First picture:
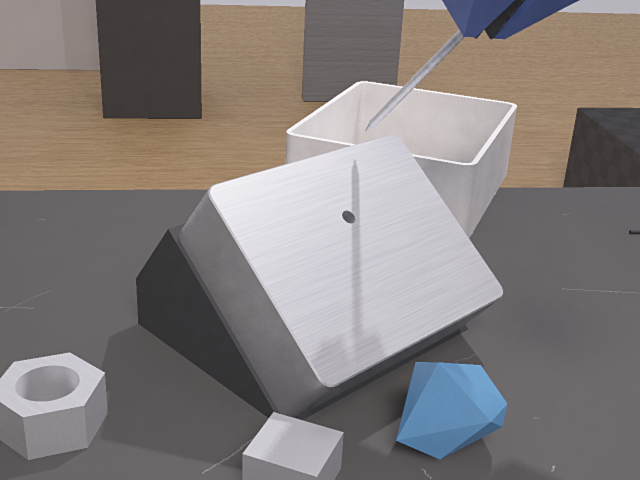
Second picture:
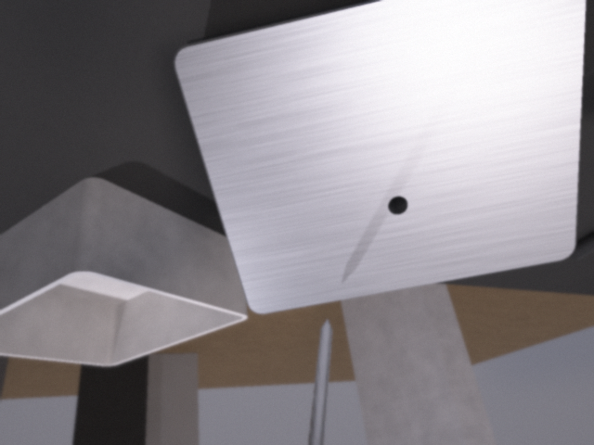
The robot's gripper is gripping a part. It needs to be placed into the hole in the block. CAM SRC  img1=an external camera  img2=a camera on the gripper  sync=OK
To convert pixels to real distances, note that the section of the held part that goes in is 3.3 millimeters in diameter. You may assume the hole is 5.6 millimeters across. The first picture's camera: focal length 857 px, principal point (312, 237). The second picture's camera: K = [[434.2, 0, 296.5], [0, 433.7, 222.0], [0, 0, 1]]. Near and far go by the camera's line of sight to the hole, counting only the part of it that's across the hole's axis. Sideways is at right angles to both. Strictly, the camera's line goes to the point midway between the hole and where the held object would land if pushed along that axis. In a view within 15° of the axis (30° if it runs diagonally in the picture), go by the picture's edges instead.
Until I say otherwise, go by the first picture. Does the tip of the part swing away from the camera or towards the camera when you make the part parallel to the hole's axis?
away

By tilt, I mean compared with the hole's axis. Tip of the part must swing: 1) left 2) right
2

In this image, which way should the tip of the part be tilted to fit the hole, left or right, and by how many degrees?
Right, 4 degrees

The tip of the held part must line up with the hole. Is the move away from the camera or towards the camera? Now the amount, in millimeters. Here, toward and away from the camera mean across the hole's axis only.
34.6 mm towards

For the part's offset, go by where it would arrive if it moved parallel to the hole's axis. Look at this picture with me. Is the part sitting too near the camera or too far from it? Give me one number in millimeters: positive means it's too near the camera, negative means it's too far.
-34.6 mm
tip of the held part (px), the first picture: (365, 130)
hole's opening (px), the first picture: (348, 217)
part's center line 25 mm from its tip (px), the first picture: (405, 90)
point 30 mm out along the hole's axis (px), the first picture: (391, 171)
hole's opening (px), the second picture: (398, 205)
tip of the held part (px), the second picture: (327, 320)
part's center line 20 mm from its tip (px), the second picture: (323, 367)
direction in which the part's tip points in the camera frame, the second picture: [0.12, -0.40, 0.91]
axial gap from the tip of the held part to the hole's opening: 7.3 mm
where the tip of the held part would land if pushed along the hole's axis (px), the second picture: (326, 305)
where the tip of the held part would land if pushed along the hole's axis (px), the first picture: (356, 141)
